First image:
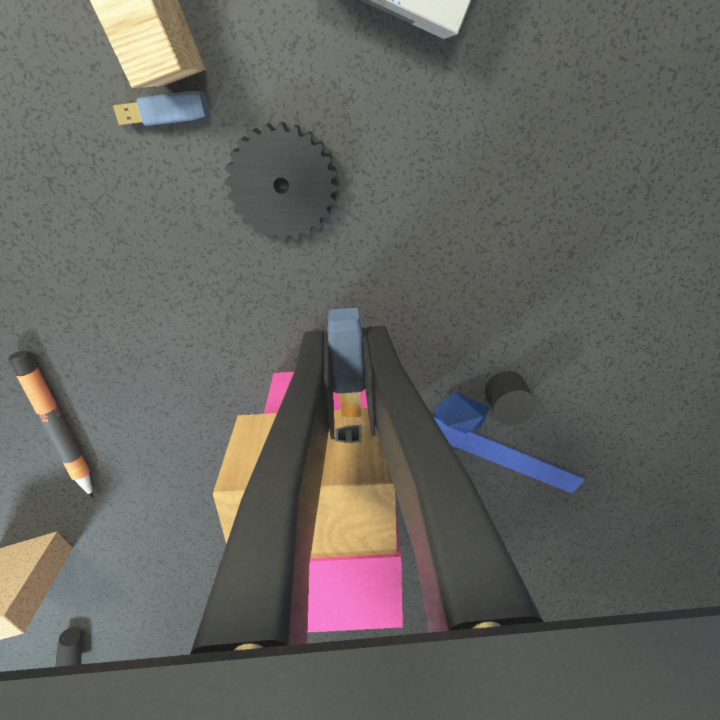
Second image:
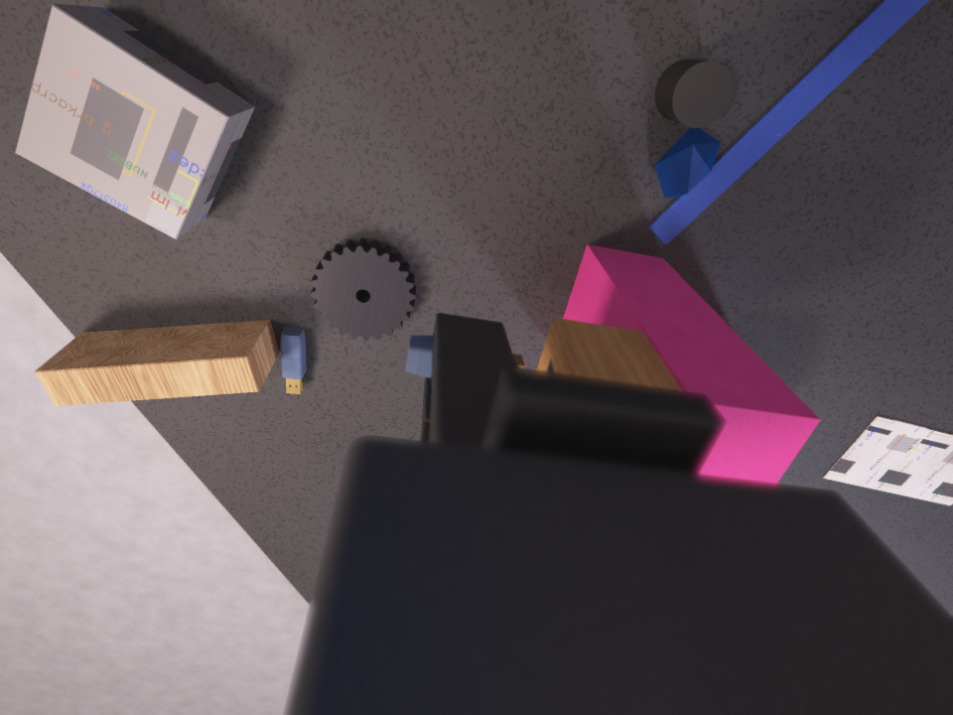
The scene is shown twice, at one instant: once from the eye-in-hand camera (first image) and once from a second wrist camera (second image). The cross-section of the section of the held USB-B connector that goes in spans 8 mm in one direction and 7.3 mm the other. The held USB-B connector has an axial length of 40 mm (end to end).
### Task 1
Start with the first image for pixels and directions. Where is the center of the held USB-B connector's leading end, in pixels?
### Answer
x=351, y=411
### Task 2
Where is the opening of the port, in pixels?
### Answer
x=348, y=434
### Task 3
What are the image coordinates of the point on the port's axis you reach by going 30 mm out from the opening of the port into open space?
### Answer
x=343, y=367
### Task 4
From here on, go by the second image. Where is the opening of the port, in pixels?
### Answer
x=549, y=377
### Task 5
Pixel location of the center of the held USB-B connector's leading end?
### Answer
x=521, y=369
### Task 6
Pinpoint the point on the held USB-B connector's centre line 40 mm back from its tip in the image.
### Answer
x=408, y=353
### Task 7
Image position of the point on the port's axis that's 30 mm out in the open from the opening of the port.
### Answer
x=467, y=366
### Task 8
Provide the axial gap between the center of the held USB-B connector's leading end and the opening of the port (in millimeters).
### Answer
10.5 mm
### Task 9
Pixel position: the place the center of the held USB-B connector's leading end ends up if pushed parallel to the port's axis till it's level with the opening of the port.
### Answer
x=550, y=373
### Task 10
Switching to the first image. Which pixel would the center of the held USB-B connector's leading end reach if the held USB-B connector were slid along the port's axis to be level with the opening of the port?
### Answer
x=352, y=433
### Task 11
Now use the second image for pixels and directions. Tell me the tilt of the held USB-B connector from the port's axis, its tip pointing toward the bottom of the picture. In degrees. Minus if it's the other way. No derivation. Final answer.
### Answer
0
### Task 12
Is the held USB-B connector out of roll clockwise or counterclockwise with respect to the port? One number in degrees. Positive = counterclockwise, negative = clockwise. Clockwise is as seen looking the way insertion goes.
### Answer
2
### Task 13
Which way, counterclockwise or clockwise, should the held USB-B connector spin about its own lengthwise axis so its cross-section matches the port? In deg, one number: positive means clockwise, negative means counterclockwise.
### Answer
2
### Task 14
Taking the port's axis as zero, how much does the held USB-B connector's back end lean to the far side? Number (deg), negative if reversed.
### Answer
0
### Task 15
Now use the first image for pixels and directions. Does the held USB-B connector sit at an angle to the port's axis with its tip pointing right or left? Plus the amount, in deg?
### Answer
0°
